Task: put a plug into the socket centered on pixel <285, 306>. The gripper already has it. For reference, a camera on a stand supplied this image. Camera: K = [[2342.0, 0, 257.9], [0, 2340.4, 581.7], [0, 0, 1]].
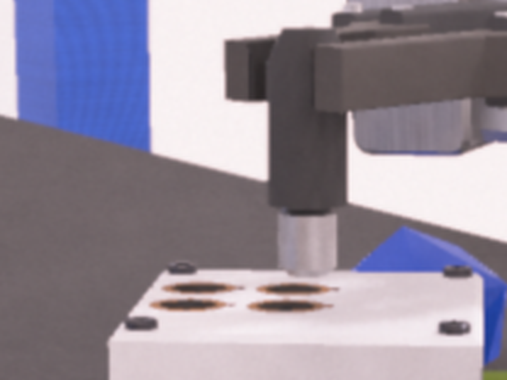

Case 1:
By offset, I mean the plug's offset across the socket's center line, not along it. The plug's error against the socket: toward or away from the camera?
Toward

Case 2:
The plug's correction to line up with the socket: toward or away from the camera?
Away

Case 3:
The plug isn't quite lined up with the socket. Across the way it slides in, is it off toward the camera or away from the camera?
toward

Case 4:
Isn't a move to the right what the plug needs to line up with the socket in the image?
No
